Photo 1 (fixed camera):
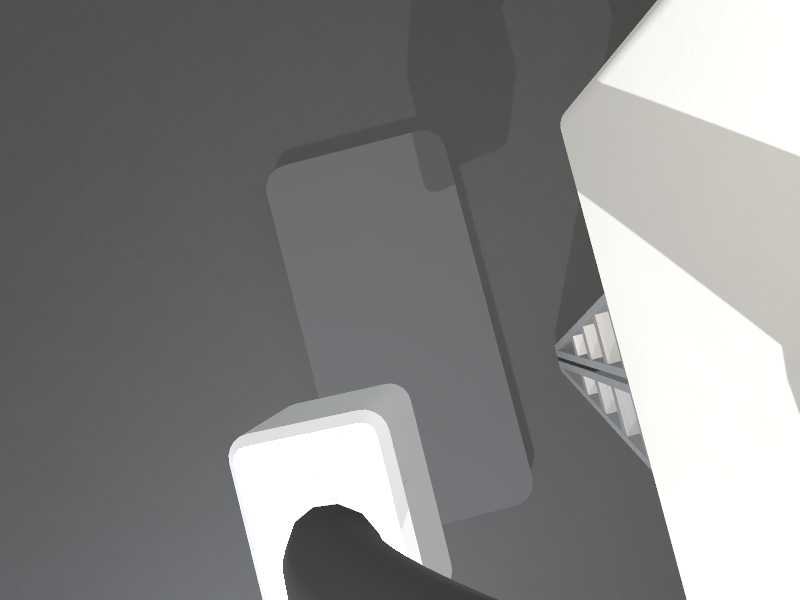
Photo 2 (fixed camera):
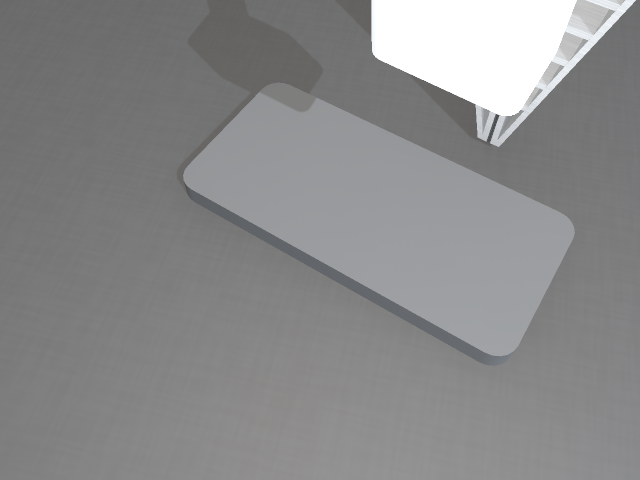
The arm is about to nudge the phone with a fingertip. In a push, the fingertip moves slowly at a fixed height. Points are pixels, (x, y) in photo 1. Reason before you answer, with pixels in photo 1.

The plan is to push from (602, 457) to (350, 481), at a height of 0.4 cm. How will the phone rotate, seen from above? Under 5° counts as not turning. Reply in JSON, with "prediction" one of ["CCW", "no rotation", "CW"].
Center of mass: (398, 334)
Looking along the push, its line passes 5.1 cm left of the center of mass.
Pushing on the left turns it clockwise.
Answer: {"prediction": "CW"}
